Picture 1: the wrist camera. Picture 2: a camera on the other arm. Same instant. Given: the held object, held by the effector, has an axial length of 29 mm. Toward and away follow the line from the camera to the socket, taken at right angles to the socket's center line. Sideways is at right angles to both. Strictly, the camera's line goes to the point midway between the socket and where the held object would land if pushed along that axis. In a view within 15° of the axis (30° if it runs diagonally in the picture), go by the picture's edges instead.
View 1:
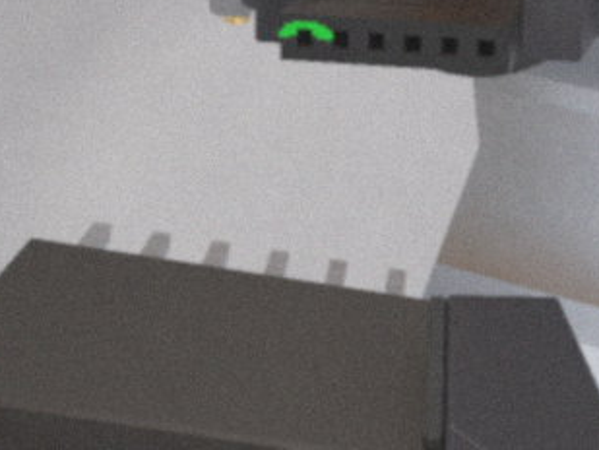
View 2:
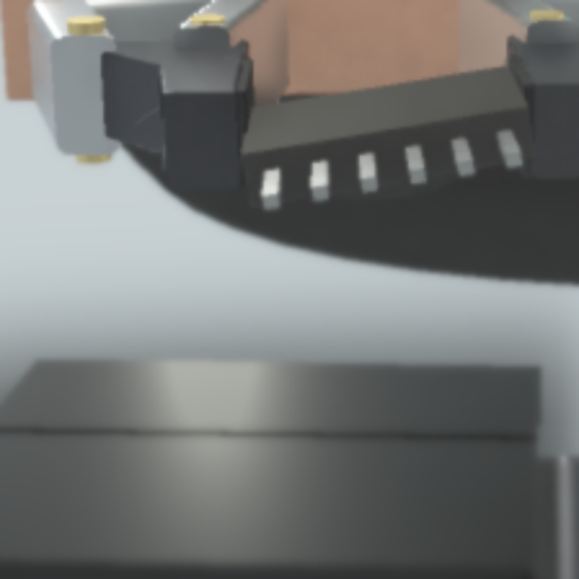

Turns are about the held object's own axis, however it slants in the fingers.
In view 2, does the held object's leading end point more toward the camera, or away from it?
toward
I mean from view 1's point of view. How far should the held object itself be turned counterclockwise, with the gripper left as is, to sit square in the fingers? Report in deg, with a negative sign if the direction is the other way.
8
